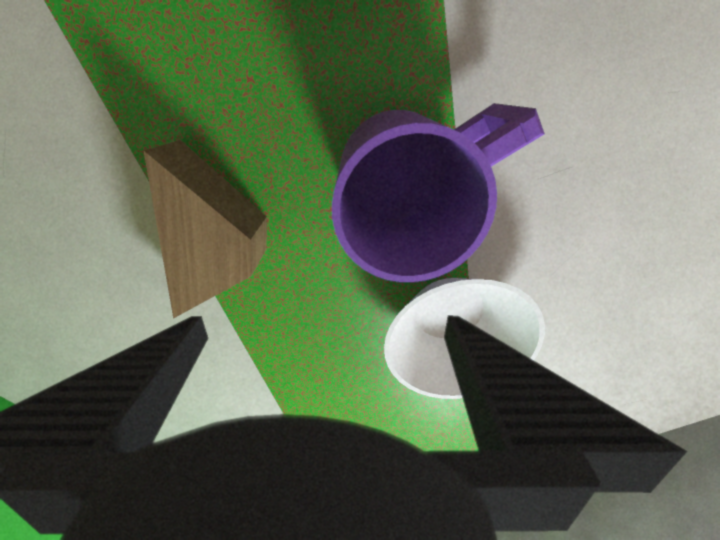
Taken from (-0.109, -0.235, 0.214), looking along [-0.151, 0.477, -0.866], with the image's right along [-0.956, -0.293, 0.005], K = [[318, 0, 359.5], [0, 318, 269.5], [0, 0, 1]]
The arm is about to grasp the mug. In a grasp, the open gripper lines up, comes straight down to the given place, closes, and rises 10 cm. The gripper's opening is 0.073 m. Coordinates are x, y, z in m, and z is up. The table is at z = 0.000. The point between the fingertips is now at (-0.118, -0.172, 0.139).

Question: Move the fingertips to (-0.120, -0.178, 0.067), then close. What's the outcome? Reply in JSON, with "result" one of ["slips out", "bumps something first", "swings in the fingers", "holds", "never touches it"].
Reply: {"result": "holds"}

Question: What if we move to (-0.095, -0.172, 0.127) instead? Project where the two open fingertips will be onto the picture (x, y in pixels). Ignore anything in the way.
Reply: (149, 287) and (373, 286)

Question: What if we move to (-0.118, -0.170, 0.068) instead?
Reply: (264, 236) and (409, 236)

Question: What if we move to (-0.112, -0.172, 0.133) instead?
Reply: (195, 308) and (424, 307)

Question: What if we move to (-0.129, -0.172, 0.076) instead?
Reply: (282, 245) and (434, 245)

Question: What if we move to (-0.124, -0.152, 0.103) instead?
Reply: (251, 308) and (419, 307)

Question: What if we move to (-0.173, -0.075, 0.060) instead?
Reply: (327, 373) and (432, 373)

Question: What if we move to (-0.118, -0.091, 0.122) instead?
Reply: (210, 430) and (364, 429)
